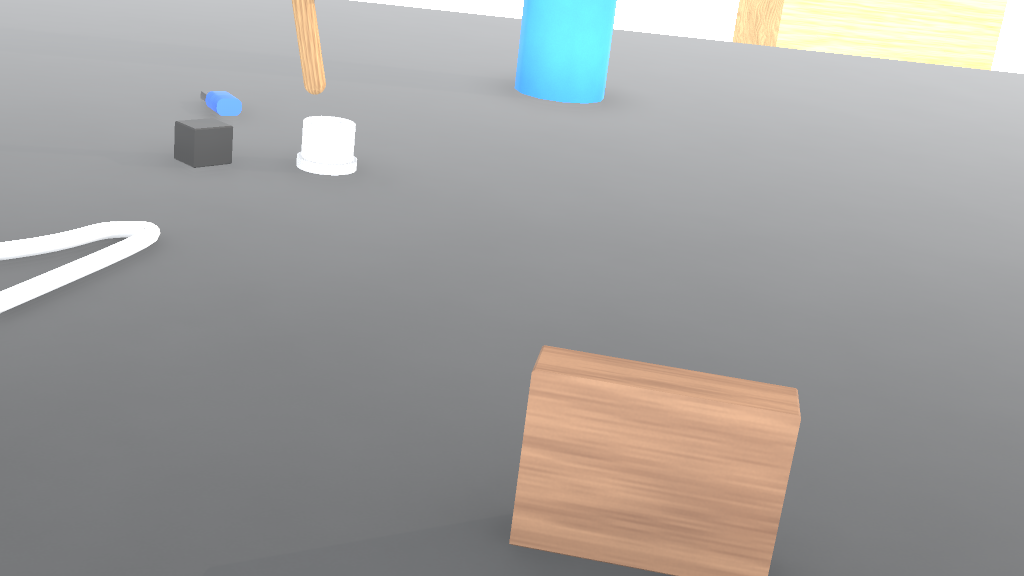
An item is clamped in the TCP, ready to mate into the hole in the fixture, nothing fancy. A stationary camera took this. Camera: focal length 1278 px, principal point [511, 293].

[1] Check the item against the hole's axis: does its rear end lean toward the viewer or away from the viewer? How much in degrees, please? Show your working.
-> If it were straight, the item would be seen about 78° from end-on
It's seen about 80° from end-on
Its rear end leans 80 - 78 = 2° away from the viewer, so its tip points toward the viewer
Answer: 2° away
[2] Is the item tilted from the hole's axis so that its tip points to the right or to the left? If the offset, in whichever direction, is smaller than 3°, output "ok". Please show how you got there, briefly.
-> Tip at [316, 94]
30 mm back along its center line: [307, 32]
If it were straight, that would be at [320, 32]
The difference has a component of 12.9 px to the left
At about 2.12 px/mm, that's 12.9 / 2.12 = 6.1 mm
Its rear end leans asin(6.1 / 30) = 12° that way, so its tip points to the right
Answer: Right
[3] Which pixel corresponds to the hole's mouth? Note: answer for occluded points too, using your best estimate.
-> [329, 121]
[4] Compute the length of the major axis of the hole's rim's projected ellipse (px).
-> 24
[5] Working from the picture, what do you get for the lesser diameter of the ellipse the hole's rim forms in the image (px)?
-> 5
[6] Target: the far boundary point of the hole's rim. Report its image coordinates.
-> [329, 119]
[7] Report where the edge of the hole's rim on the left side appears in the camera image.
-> [317, 120]
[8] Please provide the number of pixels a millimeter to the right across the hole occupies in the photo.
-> 2.1
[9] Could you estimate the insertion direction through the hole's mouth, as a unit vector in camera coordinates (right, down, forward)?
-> [-0.11, 0.94, 0.34]
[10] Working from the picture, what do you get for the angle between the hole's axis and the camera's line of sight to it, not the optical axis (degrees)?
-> 77
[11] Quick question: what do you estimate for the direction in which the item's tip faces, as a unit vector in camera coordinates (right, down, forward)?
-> [0.09, 0.94, 0.33]
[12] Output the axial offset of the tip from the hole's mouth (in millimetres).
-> 12.2
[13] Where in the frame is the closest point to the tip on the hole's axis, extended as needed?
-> [331, 97]
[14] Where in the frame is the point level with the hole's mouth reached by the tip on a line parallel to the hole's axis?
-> [314, 118]
